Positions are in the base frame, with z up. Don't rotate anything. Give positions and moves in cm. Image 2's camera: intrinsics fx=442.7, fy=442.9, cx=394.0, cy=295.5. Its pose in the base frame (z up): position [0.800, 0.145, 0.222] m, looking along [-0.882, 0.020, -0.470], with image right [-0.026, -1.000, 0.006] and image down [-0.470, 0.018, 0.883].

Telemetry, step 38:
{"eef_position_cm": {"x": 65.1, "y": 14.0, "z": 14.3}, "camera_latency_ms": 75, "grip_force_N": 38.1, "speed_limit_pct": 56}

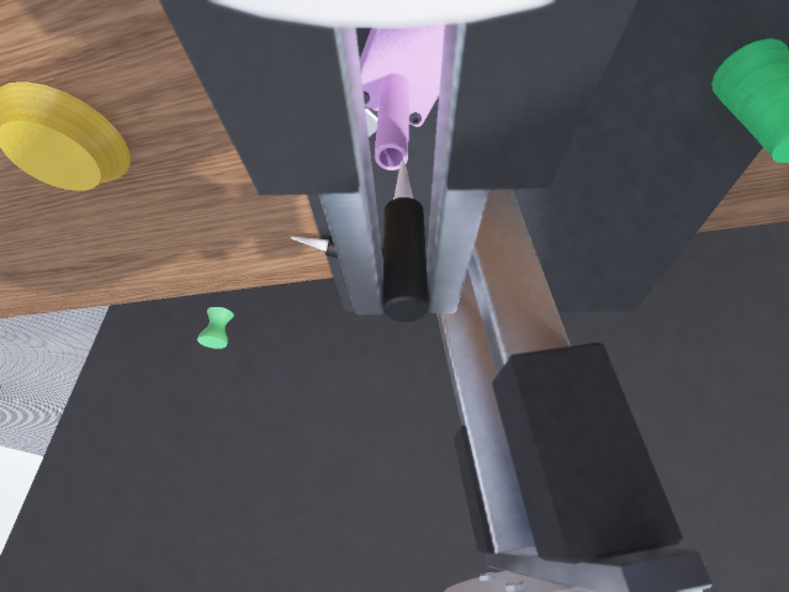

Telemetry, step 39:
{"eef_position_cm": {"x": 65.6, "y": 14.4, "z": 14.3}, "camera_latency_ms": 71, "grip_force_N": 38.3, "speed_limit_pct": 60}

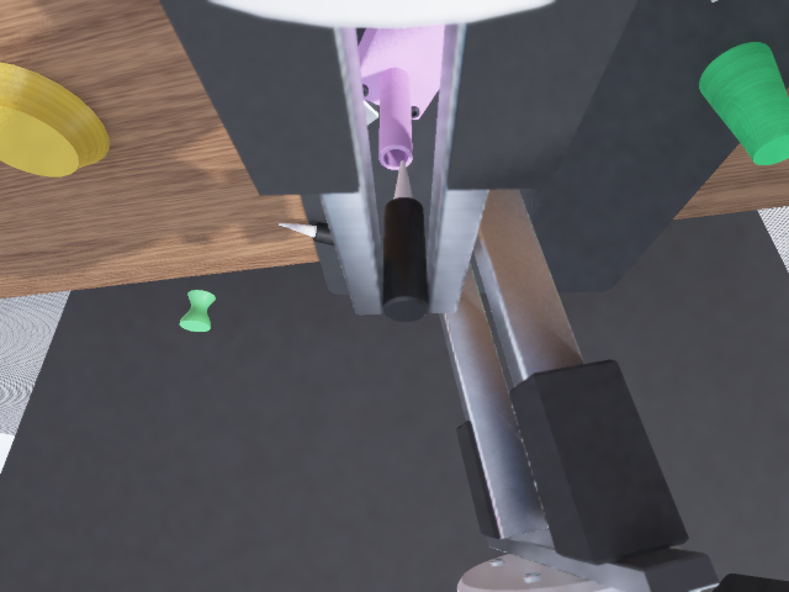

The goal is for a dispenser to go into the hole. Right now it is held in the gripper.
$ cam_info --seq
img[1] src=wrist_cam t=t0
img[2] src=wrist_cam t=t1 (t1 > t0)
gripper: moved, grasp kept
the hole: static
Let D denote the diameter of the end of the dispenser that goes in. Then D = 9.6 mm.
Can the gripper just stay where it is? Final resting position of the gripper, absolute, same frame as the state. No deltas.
{"x": 65.6, "y": 14.4, "z": 14.3}
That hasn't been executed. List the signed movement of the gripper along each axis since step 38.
{"x": 0.5, "y": 0.4, "z": 0.0}
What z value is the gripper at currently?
14.3 cm
